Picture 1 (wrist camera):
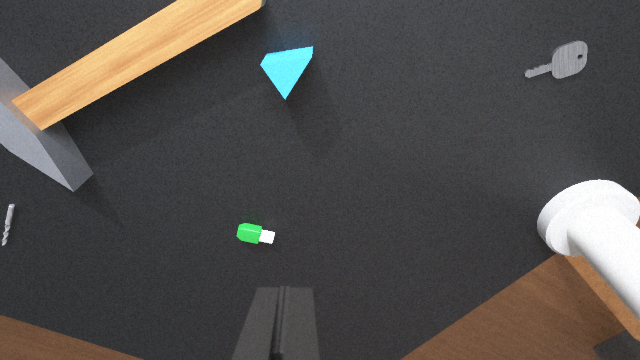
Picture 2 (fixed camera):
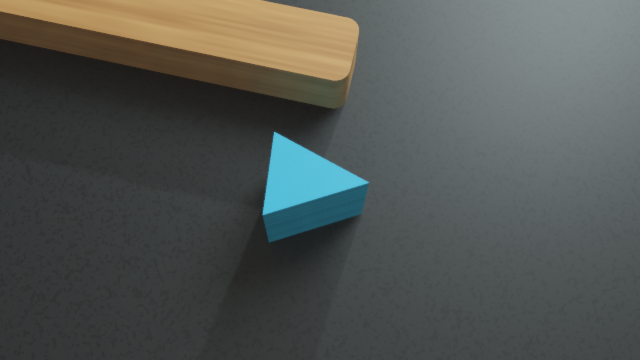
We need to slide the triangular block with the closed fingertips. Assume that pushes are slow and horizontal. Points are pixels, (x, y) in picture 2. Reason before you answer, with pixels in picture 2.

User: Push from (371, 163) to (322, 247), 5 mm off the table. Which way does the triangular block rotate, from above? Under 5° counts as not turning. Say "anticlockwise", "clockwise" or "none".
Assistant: Center of mass: (302, 193)
Looking along the push, its line passes 15 mm left of the center of mass.
Pushing on the left turns it clockwise.
Answer: clockwise
